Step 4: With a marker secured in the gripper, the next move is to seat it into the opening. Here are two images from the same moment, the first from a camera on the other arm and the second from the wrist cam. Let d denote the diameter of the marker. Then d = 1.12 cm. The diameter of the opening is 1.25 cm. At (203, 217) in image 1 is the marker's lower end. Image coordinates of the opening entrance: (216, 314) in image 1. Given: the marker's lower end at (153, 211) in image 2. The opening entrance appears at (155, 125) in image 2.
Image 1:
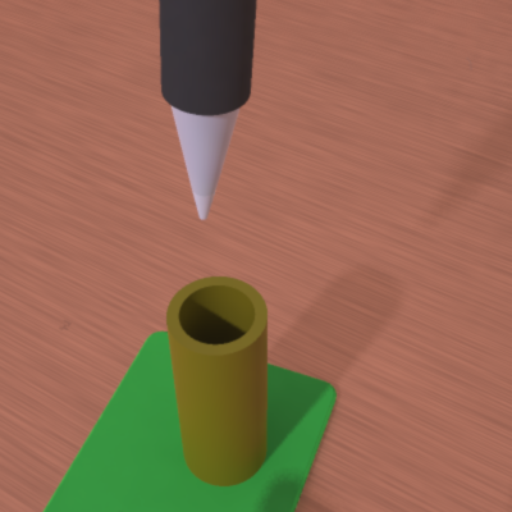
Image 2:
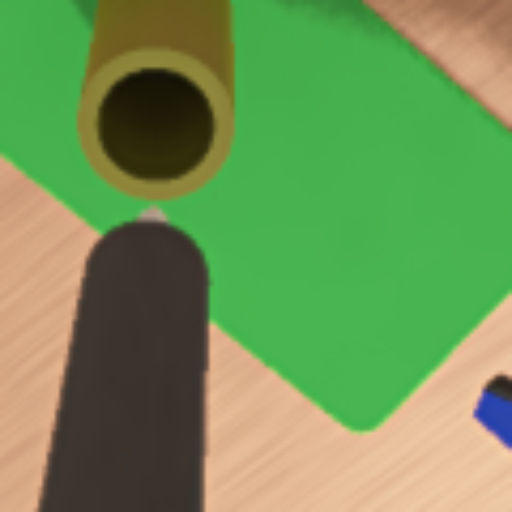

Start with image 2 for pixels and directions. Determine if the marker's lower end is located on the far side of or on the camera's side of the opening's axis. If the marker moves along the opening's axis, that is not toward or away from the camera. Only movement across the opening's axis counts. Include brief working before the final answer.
Image 2: leading end at (153, 211), opening at (155, 125)
Image 1: leading end at (203, 217), opening at (216, 314)
Let g be the gap along the axis, d the offset away from image 2's camera, and s the offset to the right in image 2
s ≈ 0.5 mm
In image 2 it looks 8.2 mm out along the axis: 0.31 g + 0.95 d = 8.2
In image 1 it looks 13.9 mm out along the axis: 0.64 g - 0.13 d - 0.76 s = 13.9
Solving: g = 22.6 mm, d = 1.3 mm
Answer: far side
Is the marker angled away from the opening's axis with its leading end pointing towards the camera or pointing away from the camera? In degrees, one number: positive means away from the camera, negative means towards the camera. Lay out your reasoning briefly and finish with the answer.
If it were straight, the marker would be seen about 20° from end-on
It's seen about 16° from end-on
Its back end leans 20 - 16 = 4° towards the camera, so its leading end points away from the camera
Answer: 4
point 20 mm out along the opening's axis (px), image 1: (211, 226)
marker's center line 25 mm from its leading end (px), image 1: (206, 66)
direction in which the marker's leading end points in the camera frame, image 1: [-0.05, 0.73, 0.68]
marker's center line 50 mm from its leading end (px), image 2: (134, 394)
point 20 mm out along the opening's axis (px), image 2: (150, 190)
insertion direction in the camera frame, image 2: [-0.02, -0.48, 0.88]
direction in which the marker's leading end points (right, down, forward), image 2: [-0.02, -0.42, 0.91]
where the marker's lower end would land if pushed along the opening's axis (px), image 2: (159, 136)
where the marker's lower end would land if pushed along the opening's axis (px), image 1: (210, 317)
